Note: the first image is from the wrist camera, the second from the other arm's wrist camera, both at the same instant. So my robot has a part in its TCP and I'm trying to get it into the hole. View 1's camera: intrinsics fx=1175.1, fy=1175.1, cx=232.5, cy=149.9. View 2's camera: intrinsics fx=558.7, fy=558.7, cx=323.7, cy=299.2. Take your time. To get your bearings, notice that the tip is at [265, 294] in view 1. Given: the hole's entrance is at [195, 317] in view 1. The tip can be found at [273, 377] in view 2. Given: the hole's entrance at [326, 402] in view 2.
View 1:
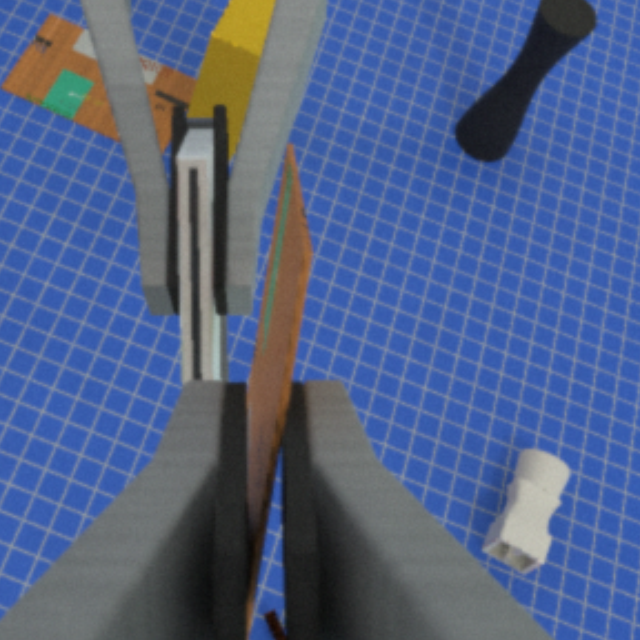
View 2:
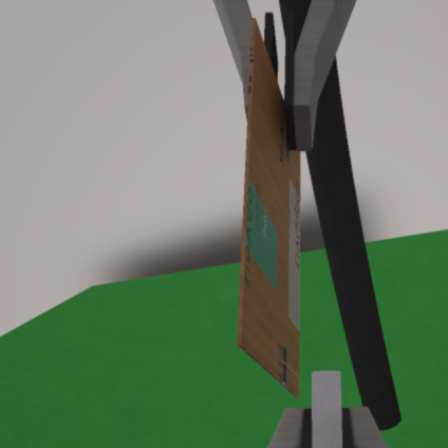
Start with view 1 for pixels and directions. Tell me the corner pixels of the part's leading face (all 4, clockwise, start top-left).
[286, 150], [291, 151], [245, 433], [240, 432]
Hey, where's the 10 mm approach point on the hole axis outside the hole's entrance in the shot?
[192, 334]
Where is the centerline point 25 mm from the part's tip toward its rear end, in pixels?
[265, 335]
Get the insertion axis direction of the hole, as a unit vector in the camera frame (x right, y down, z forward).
[0.02, -0.16, 0.99]
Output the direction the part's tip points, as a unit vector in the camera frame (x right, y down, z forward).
[0.03, -0.13, 0.99]
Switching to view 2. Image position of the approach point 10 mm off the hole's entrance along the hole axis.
[326, 363]
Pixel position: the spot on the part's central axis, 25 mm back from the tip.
[275, 281]
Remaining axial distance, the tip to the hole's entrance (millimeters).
5 mm
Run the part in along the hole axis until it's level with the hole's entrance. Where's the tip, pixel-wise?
[273, 398]
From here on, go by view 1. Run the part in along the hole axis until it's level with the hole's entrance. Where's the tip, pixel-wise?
[265, 286]
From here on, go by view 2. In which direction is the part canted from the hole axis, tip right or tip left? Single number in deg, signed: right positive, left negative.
0.0
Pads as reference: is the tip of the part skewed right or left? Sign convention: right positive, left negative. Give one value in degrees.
-0.2
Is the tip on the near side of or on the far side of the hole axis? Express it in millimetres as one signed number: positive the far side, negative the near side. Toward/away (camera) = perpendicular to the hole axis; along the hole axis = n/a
-5
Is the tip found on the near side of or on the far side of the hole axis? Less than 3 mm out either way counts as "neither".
Near side
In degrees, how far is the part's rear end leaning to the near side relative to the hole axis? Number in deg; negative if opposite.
1.4
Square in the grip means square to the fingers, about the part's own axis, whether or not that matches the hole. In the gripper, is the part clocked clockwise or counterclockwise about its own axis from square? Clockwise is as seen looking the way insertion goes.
Clockwise
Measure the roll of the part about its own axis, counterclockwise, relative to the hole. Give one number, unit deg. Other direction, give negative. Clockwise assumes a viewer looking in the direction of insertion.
-9.4
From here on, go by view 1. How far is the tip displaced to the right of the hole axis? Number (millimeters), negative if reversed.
12
